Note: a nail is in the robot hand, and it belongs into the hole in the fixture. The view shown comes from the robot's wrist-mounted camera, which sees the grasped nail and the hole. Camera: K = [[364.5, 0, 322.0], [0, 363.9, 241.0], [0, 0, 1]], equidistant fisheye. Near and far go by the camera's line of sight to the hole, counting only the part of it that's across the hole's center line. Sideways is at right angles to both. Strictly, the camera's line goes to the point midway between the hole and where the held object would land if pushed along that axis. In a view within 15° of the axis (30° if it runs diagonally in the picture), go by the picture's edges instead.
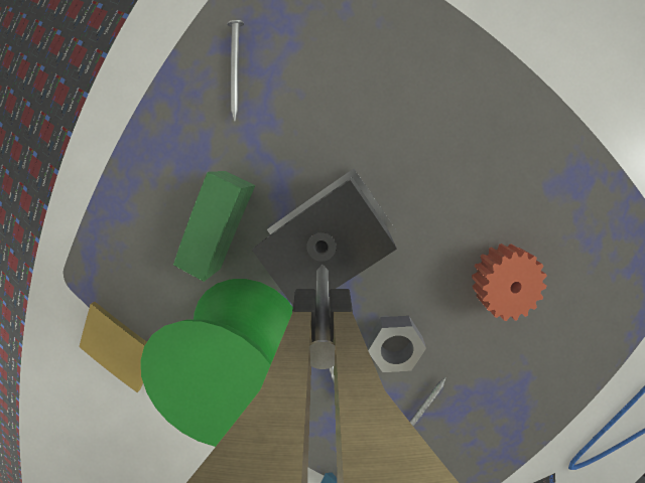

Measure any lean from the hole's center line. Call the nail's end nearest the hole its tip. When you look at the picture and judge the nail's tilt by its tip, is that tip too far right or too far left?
The tip is too far left.
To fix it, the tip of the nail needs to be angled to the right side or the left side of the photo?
It needs to be angled to the right side.
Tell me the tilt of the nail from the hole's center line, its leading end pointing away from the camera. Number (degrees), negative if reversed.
-6.2
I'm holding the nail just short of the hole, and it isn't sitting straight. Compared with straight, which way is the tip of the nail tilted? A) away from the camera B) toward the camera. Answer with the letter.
B
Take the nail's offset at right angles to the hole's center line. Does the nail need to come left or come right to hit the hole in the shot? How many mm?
Left, 3.6 mm
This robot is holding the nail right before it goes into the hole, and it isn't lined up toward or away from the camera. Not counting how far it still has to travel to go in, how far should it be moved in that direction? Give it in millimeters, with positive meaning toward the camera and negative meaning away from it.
+6.9 mm
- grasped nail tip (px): (322, 264)
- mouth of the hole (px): (321, 247)
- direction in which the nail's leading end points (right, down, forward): [0.00, -0.35, 0.94]
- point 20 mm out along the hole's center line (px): (316, 258)
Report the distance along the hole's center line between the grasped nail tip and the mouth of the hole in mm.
Can't tell exactly when looking along the axis: probably 0 to 14 mm. A look from the side would settle it.
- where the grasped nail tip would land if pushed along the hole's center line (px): (322, 263)
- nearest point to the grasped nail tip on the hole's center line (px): (320, 248)
